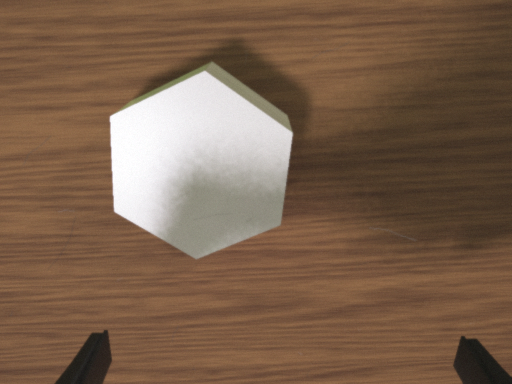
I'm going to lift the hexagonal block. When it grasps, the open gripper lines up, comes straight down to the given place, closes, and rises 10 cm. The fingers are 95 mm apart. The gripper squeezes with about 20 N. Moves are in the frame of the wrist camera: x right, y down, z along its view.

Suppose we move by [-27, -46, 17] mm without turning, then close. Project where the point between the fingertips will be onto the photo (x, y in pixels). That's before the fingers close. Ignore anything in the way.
[195, 182]

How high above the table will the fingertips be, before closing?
6 mm

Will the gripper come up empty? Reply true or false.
false

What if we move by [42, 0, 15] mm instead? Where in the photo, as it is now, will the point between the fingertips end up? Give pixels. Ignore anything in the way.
[415, 329]

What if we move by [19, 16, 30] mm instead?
[334, 364]

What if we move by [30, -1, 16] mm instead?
[378, 325]

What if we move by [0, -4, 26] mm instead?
[279, 309]

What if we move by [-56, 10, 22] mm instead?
[106, 352]

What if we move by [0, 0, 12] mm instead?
[281, 333]
